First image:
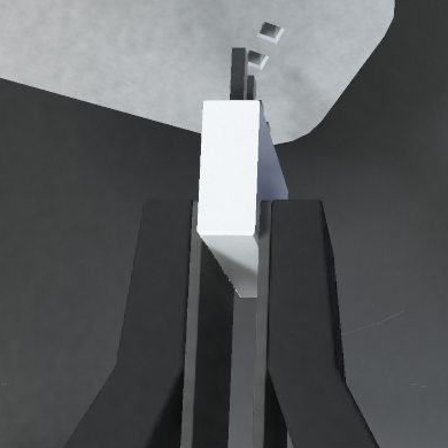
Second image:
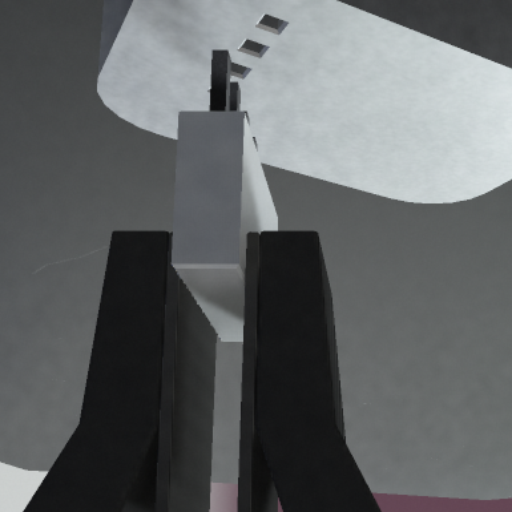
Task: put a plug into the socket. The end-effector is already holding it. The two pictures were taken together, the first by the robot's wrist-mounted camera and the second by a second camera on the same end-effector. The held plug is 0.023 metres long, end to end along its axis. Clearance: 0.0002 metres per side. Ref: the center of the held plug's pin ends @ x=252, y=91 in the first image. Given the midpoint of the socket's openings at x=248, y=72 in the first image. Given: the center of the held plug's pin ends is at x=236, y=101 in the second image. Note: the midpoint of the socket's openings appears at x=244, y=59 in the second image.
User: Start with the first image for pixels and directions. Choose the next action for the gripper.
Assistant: Swing the plug's tail end 6.0° towards the camera, pivoting on its leading end. Twist it 30.5° clockwise, as seen from its tail end. Shift the plug 0.6 mm left and 1.5 mm away from the camera. Then push it straight in.
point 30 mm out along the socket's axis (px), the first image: x=247, y=291
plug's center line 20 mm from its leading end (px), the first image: x=247, y=245
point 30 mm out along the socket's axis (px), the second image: x=225, y=343
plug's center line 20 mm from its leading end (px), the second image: x=229, y=280
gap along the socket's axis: 3.8 mm
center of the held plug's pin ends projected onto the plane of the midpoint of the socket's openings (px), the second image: x=239, y=66
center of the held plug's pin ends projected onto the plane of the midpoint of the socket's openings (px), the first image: x=252, y=65
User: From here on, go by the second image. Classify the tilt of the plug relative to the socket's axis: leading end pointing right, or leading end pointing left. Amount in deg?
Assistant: left, 1.6°
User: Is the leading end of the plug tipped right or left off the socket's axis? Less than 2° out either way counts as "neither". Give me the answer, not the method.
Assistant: neither
